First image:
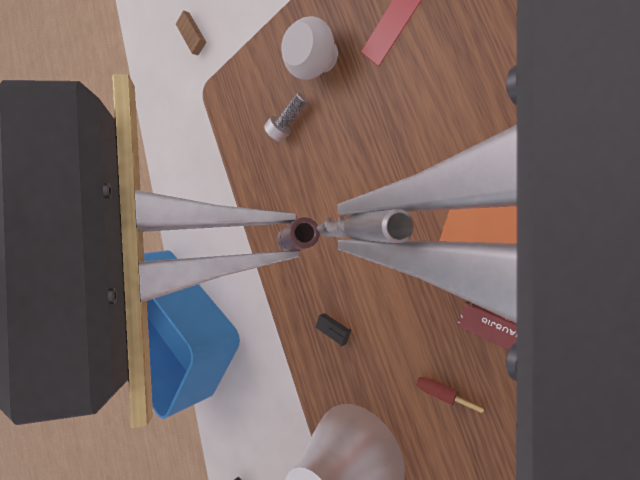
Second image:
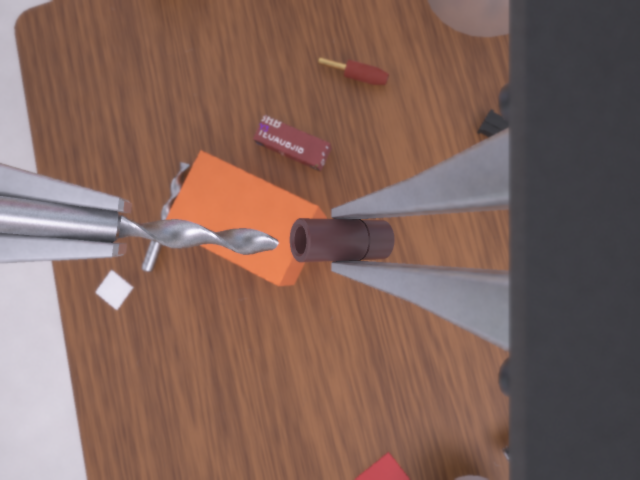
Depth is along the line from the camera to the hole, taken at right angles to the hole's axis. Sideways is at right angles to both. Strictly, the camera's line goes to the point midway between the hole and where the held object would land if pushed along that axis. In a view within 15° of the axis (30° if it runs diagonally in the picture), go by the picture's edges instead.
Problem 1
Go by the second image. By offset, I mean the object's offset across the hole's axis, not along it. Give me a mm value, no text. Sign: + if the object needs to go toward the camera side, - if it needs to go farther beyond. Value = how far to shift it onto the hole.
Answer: 7

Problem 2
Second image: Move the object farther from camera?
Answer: No

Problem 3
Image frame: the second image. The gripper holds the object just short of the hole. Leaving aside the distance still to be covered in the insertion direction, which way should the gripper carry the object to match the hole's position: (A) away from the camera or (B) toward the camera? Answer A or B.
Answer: B

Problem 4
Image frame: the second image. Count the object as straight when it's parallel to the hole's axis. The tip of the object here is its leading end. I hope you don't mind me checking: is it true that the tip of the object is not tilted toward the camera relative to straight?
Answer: Yes

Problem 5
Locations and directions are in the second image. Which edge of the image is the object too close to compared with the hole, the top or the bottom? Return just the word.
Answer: bottom

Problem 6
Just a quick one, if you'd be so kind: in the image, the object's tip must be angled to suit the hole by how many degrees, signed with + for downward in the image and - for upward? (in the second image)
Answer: -6°

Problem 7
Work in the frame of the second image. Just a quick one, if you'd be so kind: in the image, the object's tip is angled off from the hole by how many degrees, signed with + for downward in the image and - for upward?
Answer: +6°

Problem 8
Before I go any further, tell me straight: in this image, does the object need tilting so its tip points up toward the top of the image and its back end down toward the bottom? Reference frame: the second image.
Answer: Yes
